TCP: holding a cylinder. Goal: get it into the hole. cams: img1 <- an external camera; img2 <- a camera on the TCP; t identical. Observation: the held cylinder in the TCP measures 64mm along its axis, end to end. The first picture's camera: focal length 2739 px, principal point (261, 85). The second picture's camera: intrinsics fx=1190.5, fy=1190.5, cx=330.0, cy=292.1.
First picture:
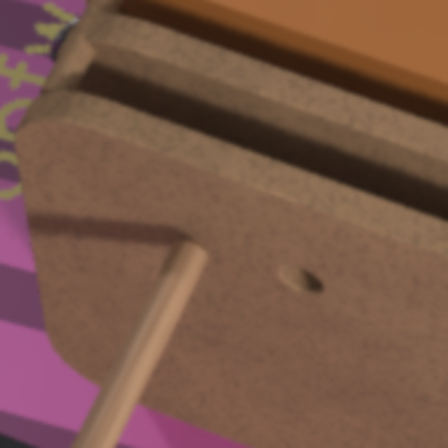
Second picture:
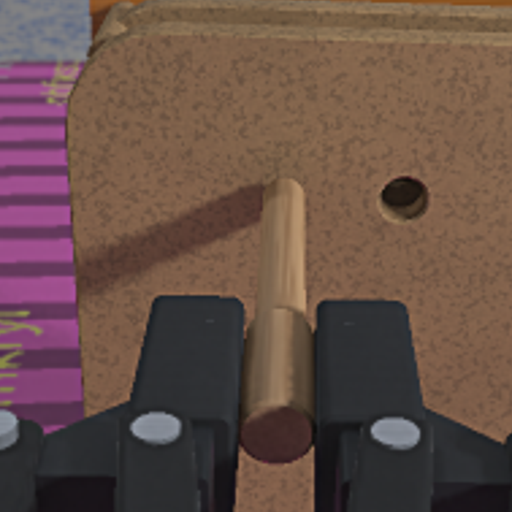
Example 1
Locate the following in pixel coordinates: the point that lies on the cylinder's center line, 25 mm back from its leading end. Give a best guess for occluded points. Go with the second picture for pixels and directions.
(281, 267)

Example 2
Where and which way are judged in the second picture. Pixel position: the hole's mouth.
(403, 200)

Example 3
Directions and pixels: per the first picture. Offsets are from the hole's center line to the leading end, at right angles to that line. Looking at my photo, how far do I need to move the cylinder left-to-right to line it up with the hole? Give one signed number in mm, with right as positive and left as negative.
+18 mm

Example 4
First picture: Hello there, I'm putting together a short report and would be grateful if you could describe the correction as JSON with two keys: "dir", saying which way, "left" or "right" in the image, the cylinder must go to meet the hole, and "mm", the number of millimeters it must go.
{"dir": "right", "mm": 18}

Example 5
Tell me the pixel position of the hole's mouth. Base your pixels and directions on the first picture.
(300, 280)

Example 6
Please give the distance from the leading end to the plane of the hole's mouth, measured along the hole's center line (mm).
2

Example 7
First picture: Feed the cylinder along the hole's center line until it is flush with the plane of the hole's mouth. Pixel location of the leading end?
(197, 238)

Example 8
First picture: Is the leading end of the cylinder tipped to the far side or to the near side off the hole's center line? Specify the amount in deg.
0°

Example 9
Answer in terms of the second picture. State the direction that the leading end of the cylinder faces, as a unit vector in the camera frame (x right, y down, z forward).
[-0.02, -0.46, 0.89]

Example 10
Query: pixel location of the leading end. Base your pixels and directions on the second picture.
(283, 194)

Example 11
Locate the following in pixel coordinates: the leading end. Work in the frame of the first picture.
(193, 246)

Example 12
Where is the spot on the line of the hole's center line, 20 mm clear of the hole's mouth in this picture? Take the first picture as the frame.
(252, 382)

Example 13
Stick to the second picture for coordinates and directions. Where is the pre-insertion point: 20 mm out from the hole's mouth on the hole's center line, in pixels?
(414, 257)

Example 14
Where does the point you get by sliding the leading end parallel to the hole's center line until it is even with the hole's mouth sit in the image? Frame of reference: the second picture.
(284, 190)

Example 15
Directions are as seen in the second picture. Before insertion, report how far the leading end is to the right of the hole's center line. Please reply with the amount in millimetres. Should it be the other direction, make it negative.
-18

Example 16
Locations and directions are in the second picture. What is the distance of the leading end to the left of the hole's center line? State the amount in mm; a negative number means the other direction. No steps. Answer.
18
